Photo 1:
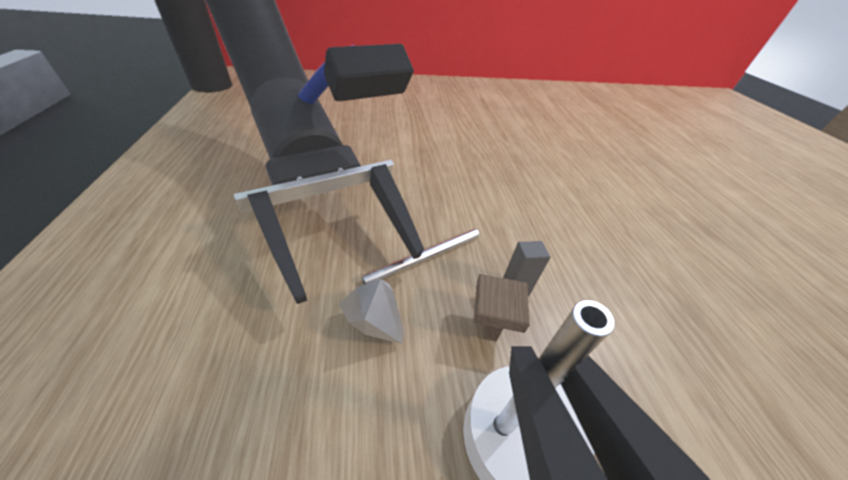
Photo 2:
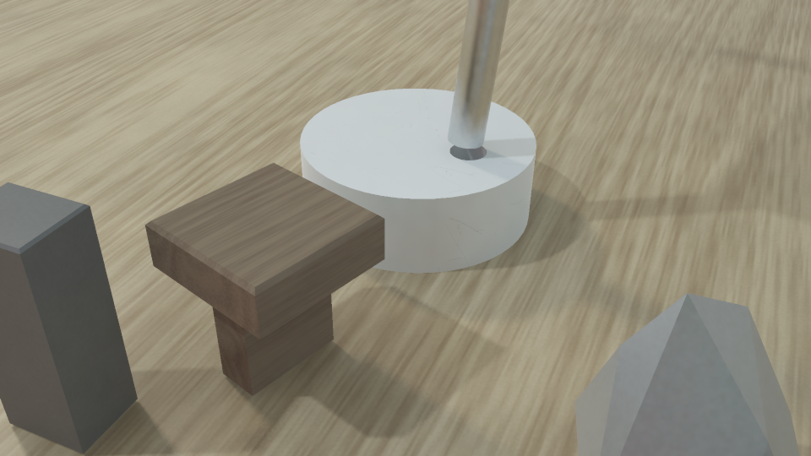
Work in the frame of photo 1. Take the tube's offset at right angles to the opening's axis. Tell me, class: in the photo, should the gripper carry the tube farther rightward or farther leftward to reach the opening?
It should carry it farther leftward.
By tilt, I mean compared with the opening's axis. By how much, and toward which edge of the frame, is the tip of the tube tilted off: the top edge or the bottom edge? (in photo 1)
3° toward the top edge
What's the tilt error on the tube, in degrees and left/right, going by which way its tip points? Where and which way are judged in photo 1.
5° right
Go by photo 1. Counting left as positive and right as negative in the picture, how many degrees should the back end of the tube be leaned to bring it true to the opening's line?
-5°
